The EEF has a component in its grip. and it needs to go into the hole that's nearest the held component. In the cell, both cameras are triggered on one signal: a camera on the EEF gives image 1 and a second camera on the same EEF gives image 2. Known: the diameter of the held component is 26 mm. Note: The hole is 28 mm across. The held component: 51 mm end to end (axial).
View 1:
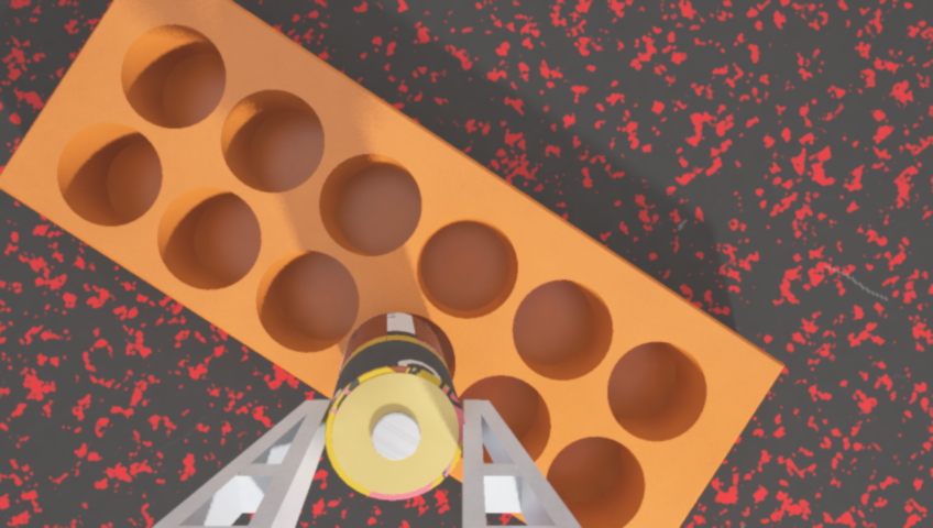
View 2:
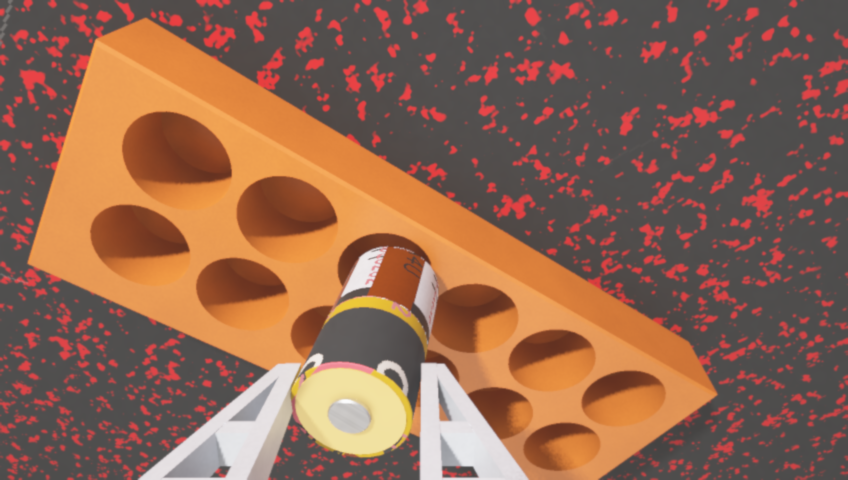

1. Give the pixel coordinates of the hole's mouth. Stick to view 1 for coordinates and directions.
[404, 364]
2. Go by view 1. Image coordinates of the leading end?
[393, 359]
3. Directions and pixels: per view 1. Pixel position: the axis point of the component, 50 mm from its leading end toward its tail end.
[396, 434]
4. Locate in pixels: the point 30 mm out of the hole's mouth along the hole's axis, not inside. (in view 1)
[394, 389]
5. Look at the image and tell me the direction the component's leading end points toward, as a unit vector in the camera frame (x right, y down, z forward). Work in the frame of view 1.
[-0.13, -0.12, 0.98]
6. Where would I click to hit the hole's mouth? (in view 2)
[385, 273]
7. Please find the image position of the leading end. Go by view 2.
[393, 286]
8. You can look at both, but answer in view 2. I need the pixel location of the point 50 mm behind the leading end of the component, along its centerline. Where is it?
[350, 413]
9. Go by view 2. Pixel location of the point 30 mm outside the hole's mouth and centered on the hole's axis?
[374, 346]
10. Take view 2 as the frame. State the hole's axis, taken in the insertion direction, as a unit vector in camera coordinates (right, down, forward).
[0.03, -0.54, 0.84]
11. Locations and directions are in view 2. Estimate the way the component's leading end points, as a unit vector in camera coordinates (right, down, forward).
[0.13, -0.45, 0.88]
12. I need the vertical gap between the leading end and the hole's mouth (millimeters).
4 mm
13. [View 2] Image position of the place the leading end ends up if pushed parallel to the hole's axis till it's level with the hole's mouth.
[394, 278]
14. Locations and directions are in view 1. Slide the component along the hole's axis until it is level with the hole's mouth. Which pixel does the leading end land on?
[394, 357]
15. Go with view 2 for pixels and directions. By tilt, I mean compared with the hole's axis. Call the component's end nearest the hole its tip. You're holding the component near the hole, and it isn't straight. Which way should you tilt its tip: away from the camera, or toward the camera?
toward
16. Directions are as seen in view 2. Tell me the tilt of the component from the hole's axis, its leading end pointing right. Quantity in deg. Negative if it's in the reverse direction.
+7
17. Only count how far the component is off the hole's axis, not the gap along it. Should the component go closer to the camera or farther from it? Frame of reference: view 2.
Closer
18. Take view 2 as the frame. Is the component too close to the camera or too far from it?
Too far
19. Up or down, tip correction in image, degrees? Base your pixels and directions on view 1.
Down 6°
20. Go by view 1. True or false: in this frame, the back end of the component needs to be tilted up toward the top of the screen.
True
